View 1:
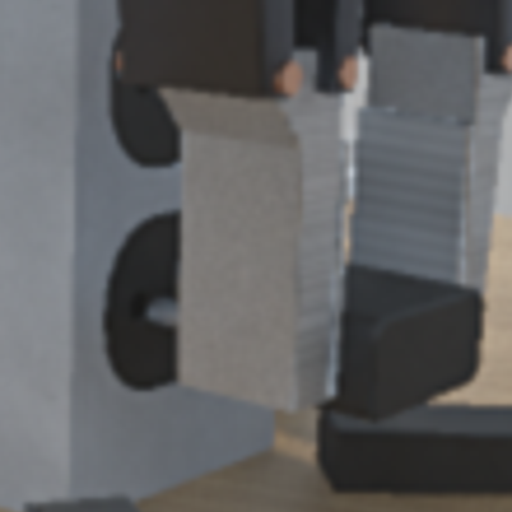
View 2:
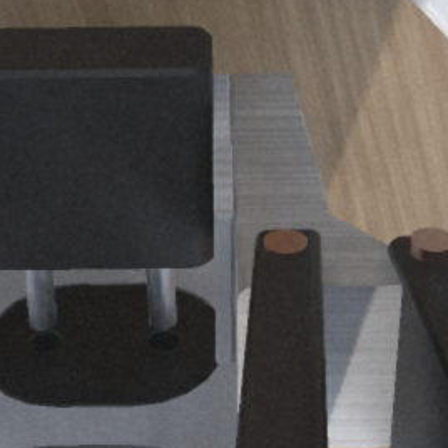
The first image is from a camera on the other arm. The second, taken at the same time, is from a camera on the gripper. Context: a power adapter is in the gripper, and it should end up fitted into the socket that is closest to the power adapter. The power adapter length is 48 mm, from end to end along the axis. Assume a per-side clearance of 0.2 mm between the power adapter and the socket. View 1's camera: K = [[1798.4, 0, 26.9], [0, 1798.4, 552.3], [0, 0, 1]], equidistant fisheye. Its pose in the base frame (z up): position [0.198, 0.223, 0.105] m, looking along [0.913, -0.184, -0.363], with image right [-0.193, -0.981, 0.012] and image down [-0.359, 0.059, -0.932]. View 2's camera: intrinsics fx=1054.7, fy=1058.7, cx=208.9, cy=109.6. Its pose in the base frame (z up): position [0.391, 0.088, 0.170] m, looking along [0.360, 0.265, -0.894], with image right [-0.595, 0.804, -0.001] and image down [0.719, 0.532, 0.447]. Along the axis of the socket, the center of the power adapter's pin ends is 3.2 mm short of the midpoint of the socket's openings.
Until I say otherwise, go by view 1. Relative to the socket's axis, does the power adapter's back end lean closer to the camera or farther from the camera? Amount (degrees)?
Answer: 0 deg
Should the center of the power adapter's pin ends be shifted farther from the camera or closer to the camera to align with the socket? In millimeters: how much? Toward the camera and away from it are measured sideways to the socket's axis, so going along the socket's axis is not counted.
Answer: Farther, 0.1 mm
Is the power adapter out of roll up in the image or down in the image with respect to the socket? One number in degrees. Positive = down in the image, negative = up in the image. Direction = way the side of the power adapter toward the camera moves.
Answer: 0
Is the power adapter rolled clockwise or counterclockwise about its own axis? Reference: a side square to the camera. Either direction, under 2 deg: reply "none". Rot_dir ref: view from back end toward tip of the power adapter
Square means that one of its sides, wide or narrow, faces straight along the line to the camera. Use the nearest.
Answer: Counterclockwise
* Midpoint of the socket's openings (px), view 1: (174, 298)
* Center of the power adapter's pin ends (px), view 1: (188, 301)
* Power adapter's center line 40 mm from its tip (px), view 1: (390, 344)
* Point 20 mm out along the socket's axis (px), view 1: (270, 318)
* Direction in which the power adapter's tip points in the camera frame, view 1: [-0.75, -0.25, 0.61]
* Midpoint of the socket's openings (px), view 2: (104, 339)
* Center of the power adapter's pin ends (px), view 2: (103, 324)
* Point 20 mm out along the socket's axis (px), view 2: (96, 234)
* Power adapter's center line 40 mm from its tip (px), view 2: (86, 97)
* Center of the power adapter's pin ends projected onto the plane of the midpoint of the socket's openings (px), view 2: (104, 340)
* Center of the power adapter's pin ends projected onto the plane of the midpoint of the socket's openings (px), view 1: (173, 298)
